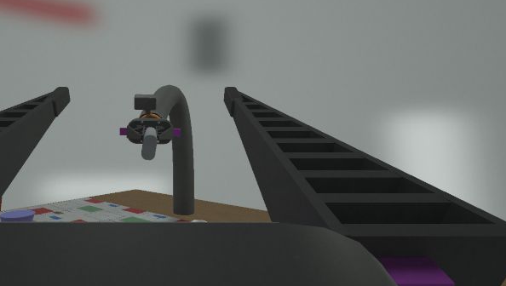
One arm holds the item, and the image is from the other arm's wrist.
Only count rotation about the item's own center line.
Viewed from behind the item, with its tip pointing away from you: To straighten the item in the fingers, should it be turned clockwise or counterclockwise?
clockwise
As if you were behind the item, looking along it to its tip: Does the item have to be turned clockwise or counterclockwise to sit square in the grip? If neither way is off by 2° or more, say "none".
clockwise
